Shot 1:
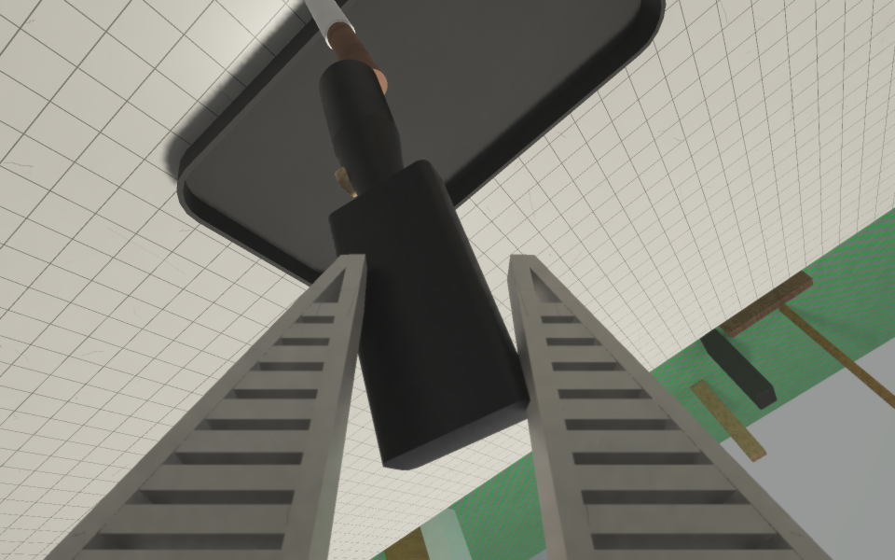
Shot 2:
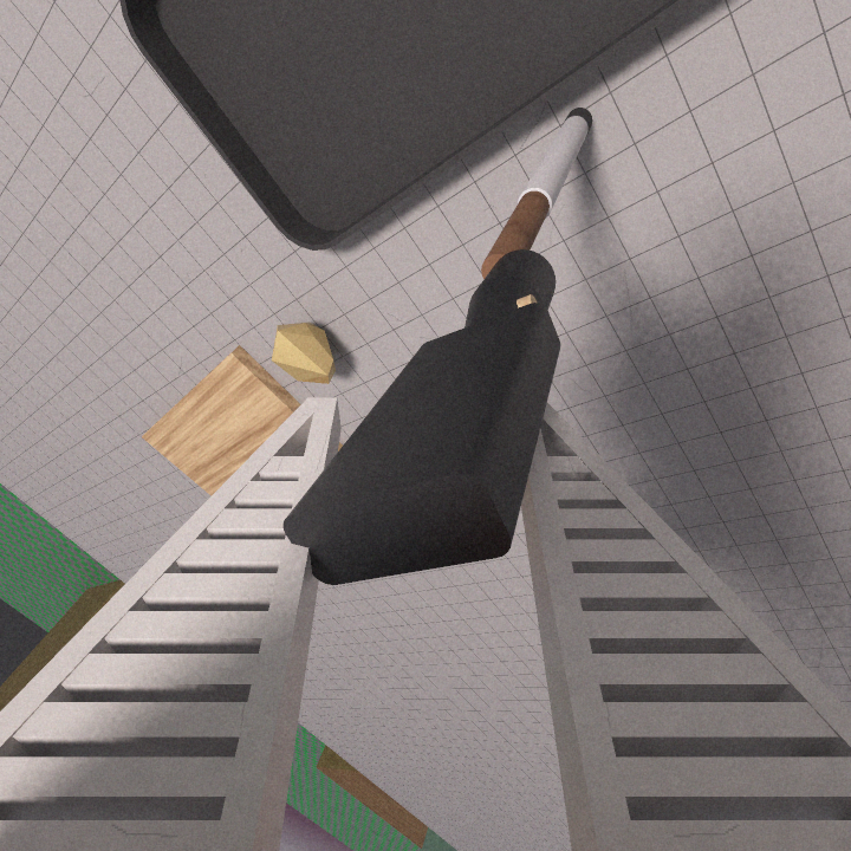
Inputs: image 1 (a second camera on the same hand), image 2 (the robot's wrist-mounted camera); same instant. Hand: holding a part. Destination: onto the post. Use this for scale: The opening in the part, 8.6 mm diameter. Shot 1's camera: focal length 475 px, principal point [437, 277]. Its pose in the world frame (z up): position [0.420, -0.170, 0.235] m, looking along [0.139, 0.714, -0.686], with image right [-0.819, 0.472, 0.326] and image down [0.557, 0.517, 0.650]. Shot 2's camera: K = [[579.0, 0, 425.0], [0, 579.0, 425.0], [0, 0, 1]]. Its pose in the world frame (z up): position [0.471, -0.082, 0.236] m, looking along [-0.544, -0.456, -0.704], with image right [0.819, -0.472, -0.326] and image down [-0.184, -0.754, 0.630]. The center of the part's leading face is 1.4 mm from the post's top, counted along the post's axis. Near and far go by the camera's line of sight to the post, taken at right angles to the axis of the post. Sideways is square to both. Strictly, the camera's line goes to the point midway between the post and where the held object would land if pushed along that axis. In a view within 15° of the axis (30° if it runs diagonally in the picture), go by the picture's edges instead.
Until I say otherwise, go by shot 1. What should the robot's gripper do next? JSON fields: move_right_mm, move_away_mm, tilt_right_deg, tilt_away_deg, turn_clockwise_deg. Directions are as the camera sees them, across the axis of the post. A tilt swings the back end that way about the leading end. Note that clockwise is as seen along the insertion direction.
{"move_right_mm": 4.6, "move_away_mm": 3.0, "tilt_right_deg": 6, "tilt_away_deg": -9, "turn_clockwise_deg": 0}
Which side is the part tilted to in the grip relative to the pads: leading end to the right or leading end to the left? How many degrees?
17° left
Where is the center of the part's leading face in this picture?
[349, 87]
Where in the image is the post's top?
[371, 86]
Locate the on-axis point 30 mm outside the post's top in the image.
[406, 144]
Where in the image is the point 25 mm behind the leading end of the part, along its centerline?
[371, 157]
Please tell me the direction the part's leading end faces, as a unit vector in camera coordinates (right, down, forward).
[-0.29, -0.78, 0.55]
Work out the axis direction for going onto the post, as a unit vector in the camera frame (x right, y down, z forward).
[-0.33, -0.65, 0.69]
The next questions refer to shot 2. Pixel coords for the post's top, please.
[499, 271]
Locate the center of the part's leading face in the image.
[522, 282]
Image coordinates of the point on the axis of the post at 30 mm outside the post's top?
[459, 346]
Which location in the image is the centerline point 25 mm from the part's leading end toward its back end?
[501, 322]
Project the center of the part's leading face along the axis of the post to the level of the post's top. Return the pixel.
[523, 279]
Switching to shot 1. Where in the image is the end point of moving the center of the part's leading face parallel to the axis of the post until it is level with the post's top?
[347, 85]
